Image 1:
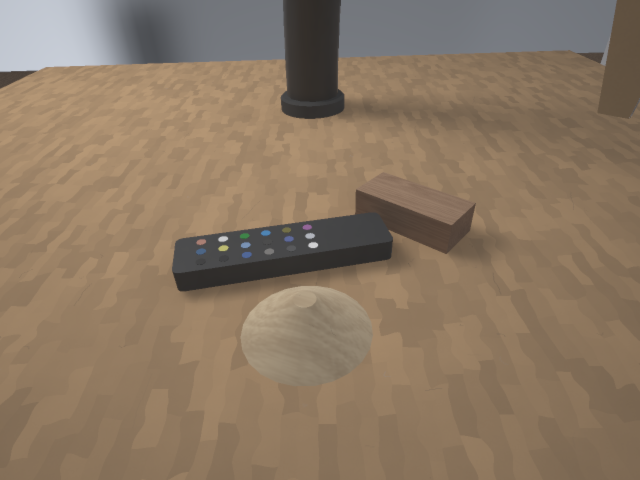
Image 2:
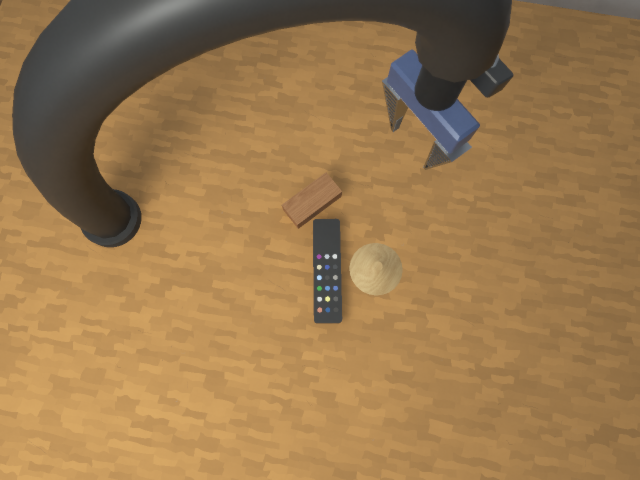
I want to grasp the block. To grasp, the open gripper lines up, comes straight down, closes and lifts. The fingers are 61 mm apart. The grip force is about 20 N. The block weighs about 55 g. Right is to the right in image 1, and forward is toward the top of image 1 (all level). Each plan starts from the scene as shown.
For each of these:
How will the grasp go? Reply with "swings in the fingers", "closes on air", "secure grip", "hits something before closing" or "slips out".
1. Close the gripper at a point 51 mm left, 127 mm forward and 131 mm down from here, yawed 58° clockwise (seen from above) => hits something before closing
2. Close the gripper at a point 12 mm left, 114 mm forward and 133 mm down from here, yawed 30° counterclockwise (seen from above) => slips out
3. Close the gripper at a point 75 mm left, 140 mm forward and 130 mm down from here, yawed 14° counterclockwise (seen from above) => hits something before closing
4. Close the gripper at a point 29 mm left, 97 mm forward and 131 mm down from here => secure grip
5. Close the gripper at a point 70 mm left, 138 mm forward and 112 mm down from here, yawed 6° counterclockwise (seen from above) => closes on air
